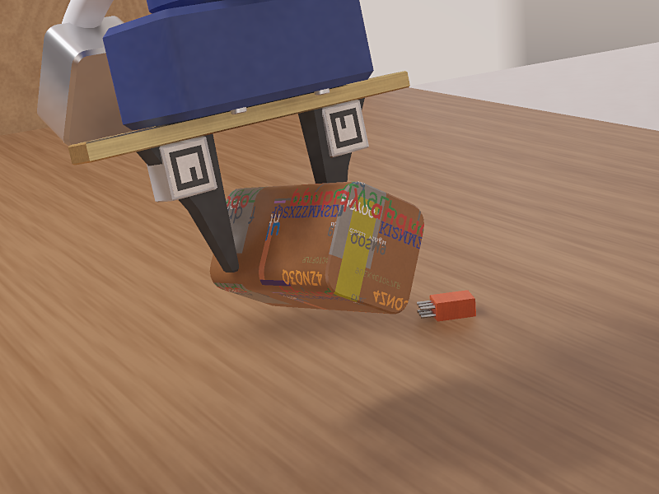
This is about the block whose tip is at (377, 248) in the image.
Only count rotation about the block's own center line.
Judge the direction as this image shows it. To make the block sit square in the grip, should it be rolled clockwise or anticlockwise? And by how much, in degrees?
Anticlockwise, 31°
